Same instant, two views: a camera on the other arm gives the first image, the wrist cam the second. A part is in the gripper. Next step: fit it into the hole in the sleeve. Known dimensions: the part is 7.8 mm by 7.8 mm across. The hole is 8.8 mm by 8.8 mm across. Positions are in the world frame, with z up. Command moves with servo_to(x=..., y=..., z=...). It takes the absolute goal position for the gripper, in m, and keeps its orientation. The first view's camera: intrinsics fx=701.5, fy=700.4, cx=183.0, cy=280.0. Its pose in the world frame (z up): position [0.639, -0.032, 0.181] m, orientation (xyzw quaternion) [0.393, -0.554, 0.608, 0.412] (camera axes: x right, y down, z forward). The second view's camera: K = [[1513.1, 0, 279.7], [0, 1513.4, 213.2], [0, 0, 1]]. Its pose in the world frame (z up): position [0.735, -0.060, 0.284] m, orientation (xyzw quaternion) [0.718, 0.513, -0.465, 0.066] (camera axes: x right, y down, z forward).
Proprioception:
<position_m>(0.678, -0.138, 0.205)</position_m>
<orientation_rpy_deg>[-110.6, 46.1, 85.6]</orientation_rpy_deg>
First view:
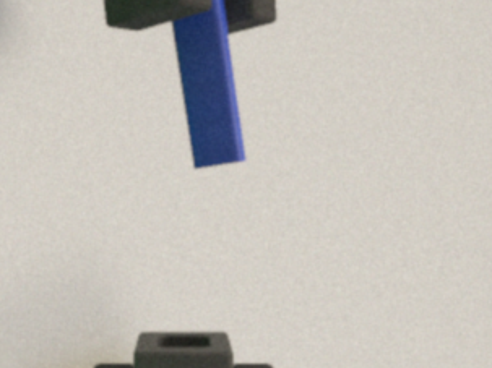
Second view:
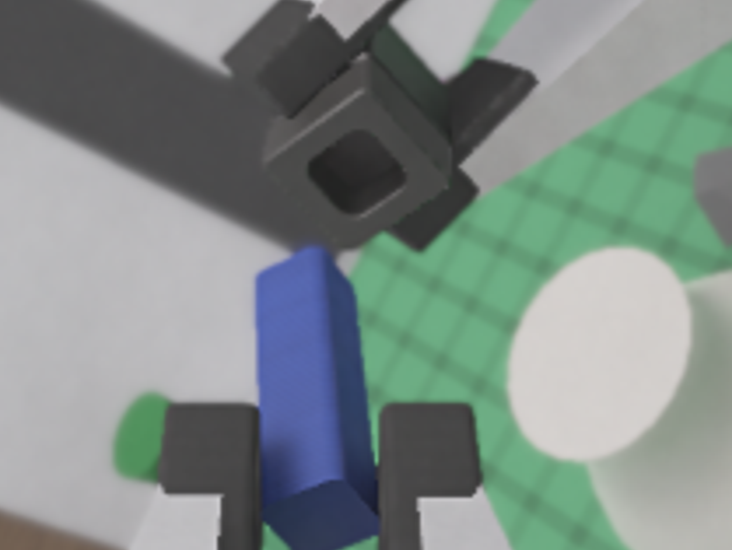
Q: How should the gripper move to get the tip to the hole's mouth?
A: servo_to(x=0.654, y=-0.144, z=0.190)
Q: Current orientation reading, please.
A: [-110.6, 46.1, 85.6]
